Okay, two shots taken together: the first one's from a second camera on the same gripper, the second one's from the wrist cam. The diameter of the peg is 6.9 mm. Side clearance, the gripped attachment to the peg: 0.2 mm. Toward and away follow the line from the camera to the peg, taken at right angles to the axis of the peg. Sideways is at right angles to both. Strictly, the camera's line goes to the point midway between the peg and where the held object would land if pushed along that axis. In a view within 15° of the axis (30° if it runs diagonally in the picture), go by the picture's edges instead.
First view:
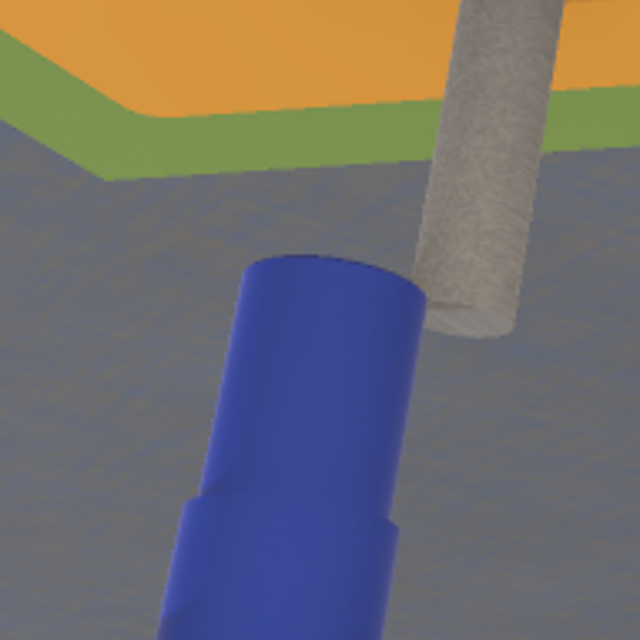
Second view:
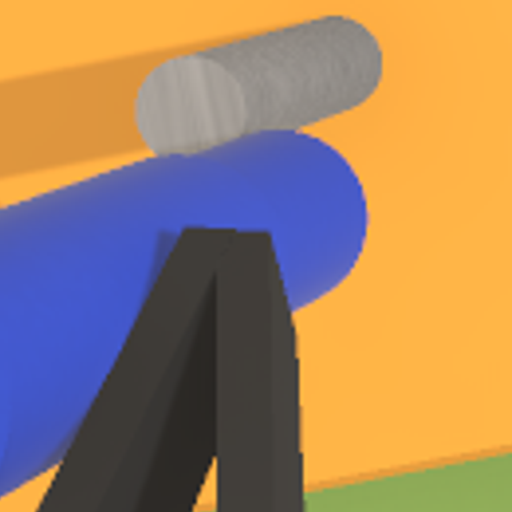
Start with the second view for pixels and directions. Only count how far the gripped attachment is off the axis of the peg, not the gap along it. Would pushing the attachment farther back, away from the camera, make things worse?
No

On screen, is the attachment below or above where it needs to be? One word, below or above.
below

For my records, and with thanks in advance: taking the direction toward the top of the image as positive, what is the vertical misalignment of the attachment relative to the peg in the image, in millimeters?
-8.2 mm
